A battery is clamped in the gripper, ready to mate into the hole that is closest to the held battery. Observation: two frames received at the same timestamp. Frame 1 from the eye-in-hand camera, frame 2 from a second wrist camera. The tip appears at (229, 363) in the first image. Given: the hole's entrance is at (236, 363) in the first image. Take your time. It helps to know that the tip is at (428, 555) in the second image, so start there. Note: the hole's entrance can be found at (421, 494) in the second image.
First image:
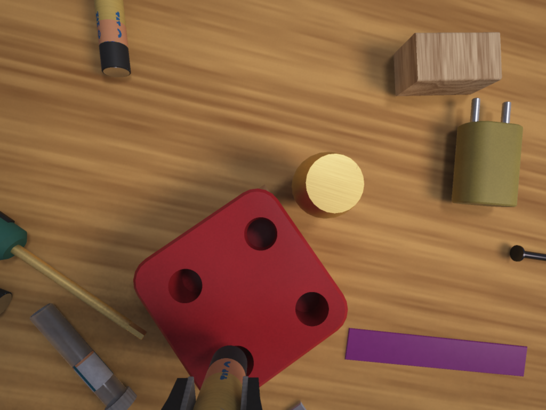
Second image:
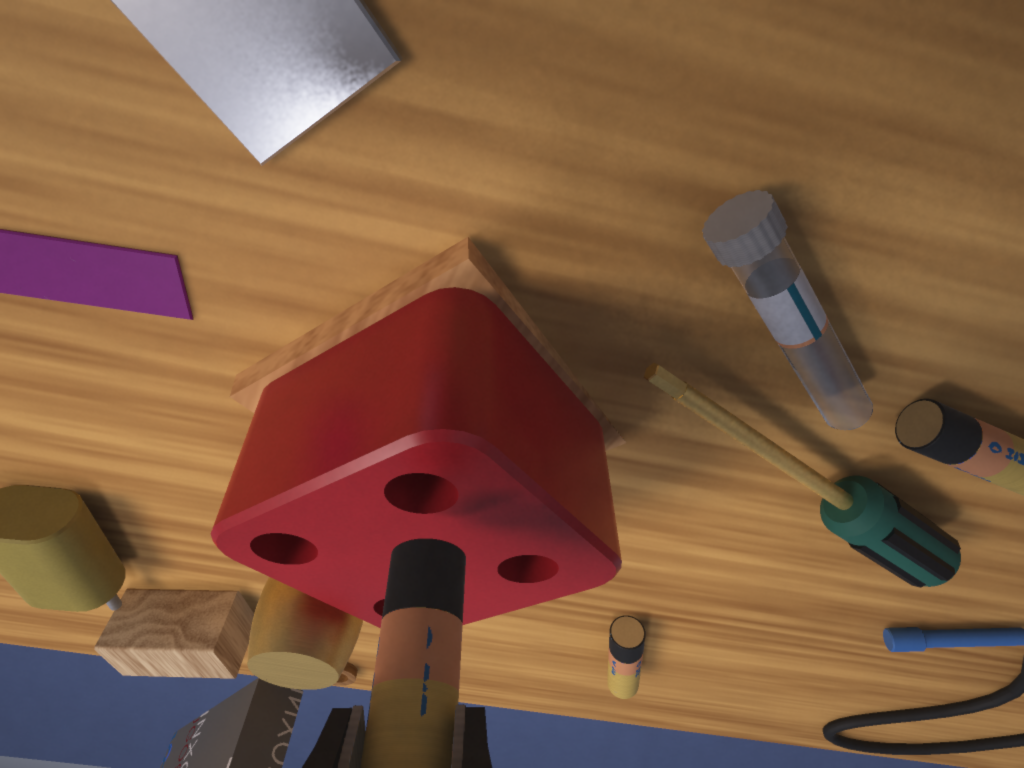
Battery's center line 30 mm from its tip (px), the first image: (219, 404)
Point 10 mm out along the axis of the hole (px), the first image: (234, 373)
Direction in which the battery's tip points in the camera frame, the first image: [-0.04, 0.07, 1.00]
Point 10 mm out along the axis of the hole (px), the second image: (416, 539)
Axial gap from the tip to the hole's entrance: 11 mm
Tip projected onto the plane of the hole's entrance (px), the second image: (433, 505)
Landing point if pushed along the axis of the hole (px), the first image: (231, 353)

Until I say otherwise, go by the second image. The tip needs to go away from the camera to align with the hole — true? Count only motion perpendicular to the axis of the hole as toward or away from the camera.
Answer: No

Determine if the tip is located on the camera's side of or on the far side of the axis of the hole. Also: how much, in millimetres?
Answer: Far side, 4 mm

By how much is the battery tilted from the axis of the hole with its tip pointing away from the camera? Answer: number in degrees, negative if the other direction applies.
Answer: 0.0

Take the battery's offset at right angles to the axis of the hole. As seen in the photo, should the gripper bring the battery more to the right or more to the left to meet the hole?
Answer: It should bring it more to the left.

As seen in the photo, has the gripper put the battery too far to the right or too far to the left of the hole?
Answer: It has put it too far to the right.
